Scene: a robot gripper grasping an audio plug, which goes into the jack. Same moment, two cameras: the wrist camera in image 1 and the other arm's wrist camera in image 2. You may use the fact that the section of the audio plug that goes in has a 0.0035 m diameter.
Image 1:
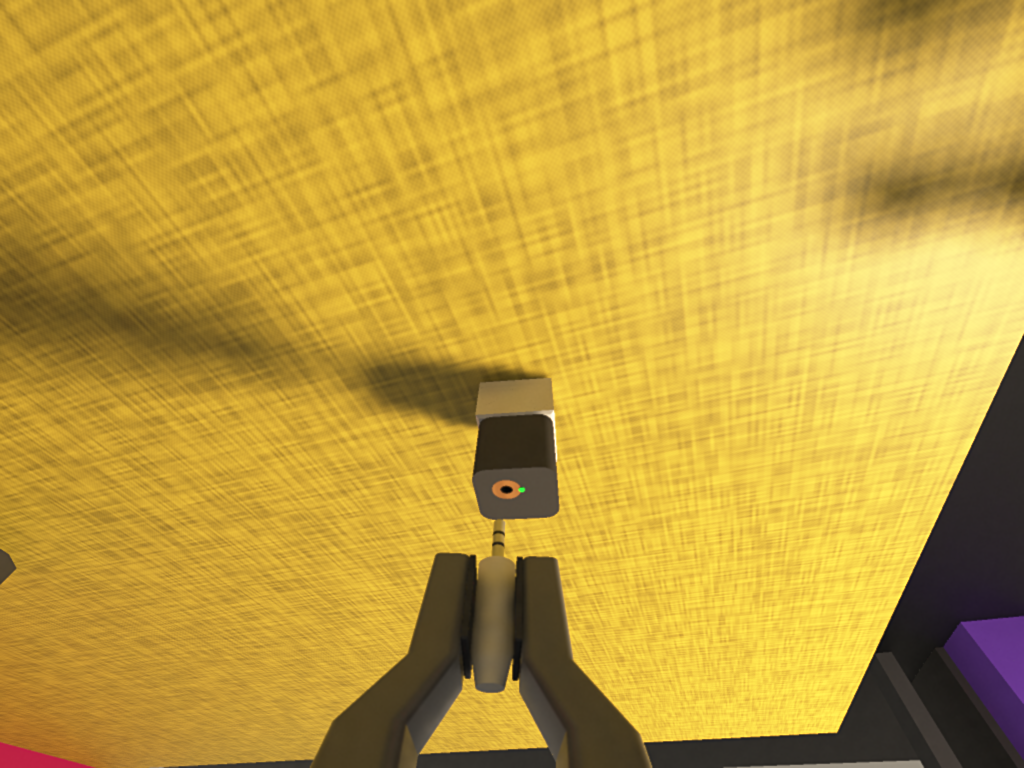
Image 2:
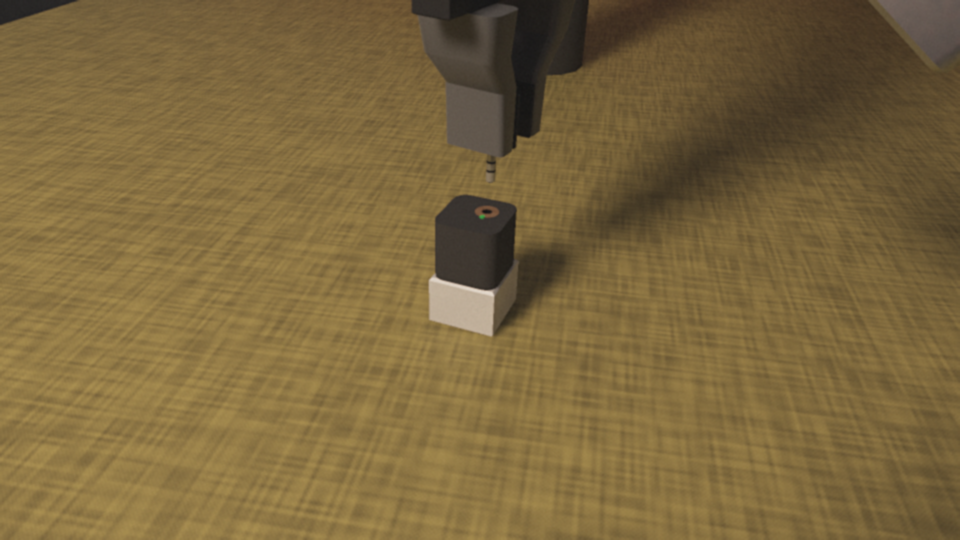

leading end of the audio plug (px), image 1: (499, 521)
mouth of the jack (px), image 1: (506, 489)
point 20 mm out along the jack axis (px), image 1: (504, 546)
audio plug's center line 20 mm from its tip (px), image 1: (495, 587)
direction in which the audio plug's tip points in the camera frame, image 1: [0.03, -0.61, 0.79]
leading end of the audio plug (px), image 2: (490, 181)
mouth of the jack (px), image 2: (487, 211)
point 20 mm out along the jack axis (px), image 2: (488, 163)
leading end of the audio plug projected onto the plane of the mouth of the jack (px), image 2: (489, 210)
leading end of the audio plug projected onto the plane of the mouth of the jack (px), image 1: (501, 489)
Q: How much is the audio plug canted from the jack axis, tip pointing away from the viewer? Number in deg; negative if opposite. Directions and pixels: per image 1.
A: 0
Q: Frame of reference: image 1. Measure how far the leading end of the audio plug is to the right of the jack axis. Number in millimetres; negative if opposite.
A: -1.7
